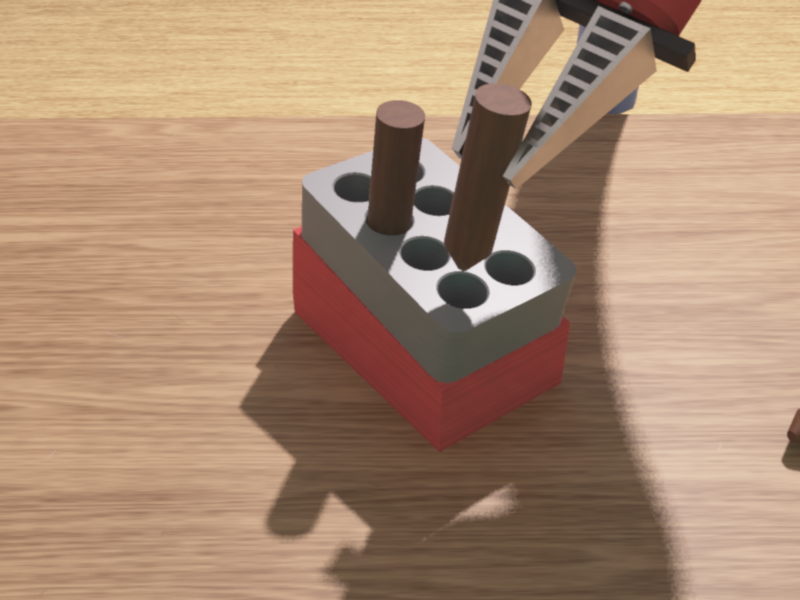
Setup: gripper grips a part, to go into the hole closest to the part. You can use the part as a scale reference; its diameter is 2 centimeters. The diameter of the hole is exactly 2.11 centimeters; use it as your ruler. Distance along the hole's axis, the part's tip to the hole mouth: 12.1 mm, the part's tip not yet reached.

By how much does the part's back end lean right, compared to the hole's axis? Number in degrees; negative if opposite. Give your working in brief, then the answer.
Tip at [463, 266]
50 mm back along its center line: [487, 167]
If it were straight, that would be at [481, 167]
The difference has a component of 5.0 px right
At about 2.71 px/mm, that's 5.0 / 2.71 = 1.8 mm
Its back end leans asin(1.8 / 50) = 2° that way, so its tip points left
Answer: 2

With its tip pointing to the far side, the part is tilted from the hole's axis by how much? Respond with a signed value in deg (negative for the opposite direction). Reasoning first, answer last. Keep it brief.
If it were straight, the part would be seen about 48° from end-on
It's seen about 49° from end-on
Its back end leans 49 - 48 = 1° to the far side, so its tip points to the near side
Answer: -1

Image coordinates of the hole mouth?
[462, 289]

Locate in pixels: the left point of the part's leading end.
[456, 265]

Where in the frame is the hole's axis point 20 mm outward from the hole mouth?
[469, 254]

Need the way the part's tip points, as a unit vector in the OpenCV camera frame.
[-0.13, 0.71, 0.69]

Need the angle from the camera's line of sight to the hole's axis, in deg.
46

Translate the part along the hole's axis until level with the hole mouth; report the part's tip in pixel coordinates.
[458, 287]
